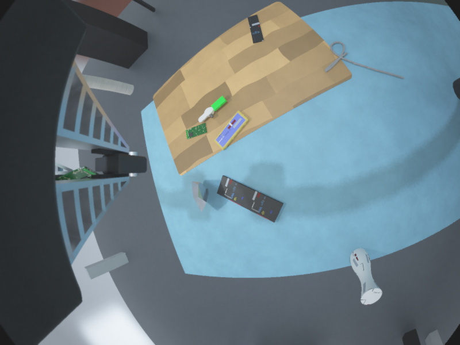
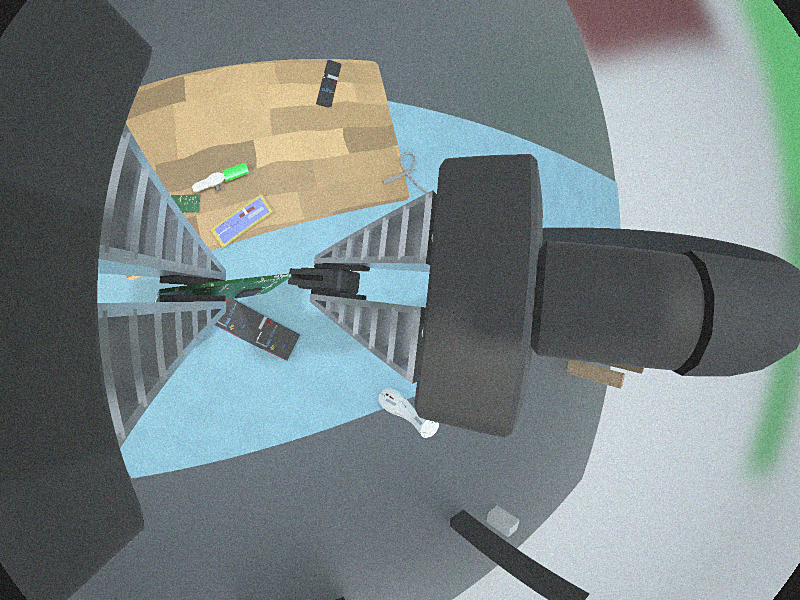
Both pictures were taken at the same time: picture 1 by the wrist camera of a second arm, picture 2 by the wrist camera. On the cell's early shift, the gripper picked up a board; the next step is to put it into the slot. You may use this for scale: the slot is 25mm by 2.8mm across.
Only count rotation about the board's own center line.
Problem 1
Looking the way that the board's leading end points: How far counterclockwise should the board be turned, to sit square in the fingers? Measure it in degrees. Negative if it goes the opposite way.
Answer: -17

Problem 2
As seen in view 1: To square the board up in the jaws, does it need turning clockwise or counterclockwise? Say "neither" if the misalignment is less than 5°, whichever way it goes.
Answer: Counterclockwise

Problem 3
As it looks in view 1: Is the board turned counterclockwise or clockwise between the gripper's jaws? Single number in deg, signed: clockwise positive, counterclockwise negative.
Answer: 17

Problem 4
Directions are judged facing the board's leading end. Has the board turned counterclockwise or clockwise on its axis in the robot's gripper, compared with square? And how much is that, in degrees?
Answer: Clockwise, 17°
